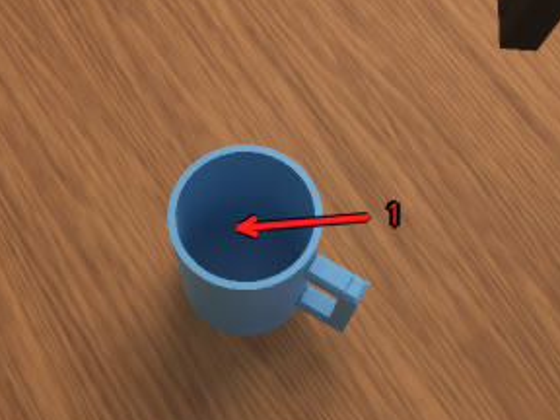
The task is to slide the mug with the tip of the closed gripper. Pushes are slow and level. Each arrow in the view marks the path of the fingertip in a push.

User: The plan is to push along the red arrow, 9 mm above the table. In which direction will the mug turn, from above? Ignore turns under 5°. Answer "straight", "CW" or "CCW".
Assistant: CCW
